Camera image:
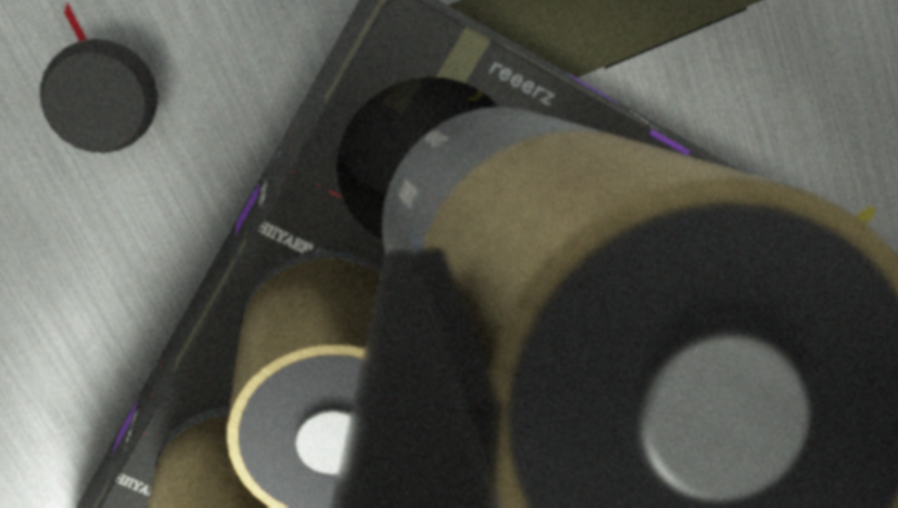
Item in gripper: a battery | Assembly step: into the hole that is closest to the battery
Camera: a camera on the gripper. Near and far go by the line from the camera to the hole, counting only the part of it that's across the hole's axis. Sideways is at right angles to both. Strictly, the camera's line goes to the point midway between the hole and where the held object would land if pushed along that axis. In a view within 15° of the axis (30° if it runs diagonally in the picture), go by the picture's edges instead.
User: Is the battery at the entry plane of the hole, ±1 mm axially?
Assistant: no
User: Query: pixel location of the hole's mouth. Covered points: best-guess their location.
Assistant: (427, 166)
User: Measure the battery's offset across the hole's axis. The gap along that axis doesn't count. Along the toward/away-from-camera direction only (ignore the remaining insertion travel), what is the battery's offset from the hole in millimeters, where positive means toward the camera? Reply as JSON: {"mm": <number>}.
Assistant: {"mm": 0.9}
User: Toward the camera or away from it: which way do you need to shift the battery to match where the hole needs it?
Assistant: Away
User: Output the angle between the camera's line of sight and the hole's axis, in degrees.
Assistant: 21
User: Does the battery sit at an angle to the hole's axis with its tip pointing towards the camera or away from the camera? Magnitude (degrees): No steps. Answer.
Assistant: 9 degrees away
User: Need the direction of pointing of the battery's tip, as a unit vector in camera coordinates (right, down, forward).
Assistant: [-0.05, -0.11, 0.99]
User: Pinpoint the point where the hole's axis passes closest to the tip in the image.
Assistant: (462, 245)
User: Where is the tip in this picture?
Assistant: (497, 222)
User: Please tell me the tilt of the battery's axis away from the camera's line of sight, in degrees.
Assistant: 19
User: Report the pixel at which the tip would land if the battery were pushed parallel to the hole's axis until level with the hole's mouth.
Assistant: (455, 147)
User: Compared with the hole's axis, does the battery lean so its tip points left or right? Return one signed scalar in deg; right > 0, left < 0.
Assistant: -6
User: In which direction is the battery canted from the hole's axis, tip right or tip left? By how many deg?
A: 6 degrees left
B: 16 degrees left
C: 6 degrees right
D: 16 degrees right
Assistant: A
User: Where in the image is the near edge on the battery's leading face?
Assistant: (445, 121)
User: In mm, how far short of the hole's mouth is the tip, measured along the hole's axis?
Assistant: 34.5 mm
